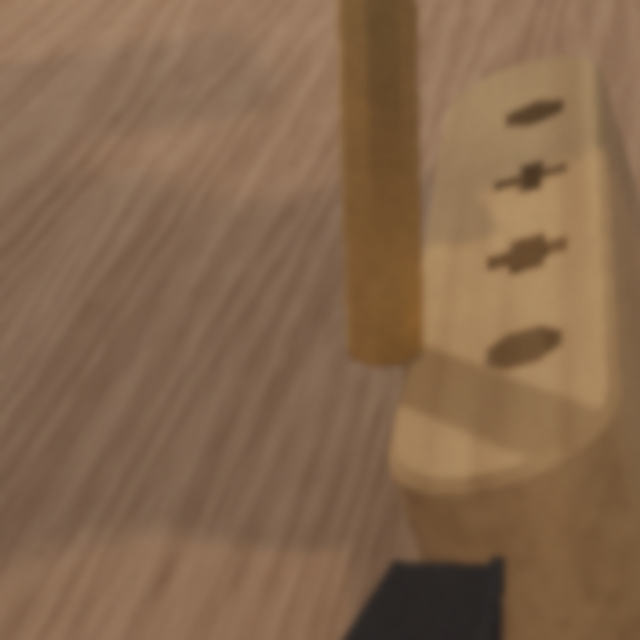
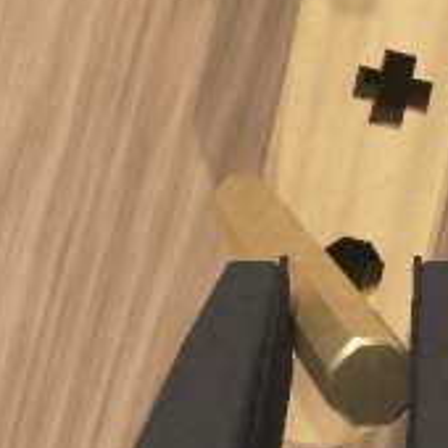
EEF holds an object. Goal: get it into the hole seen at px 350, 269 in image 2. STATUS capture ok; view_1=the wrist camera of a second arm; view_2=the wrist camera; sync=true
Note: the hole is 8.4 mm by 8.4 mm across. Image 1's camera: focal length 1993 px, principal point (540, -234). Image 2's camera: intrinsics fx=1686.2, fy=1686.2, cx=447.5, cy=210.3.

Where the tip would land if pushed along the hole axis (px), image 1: (388, 361)
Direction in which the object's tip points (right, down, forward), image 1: [0.01, 0.98, 0.17]
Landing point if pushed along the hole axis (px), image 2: (243, 203)
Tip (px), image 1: (384, 351)

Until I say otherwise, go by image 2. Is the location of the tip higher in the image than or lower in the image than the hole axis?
Higher
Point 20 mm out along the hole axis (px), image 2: (340, 300)
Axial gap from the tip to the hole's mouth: 1.2 mm
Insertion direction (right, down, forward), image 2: [0.00, -0.15, 0.99]
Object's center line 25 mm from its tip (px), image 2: (275, 249)
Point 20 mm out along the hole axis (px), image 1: (468, 172)

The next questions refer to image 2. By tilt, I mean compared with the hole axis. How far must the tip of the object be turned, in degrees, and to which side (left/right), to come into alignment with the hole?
15.3 degrees, right

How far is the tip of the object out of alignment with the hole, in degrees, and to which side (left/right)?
15.3 degrees, left
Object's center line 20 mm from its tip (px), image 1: (380, 175)
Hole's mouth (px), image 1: (522, 347)

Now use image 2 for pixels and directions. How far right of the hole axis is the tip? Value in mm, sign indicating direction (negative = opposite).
-13.7

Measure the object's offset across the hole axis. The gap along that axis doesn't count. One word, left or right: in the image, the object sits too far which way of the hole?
left
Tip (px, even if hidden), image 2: (242, 205)
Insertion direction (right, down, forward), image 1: [0.28, 0.95, 0.16]

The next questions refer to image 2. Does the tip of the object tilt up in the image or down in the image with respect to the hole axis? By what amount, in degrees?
3.9 degrees up

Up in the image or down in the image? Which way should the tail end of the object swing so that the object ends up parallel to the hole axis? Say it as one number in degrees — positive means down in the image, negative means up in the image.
-3.9
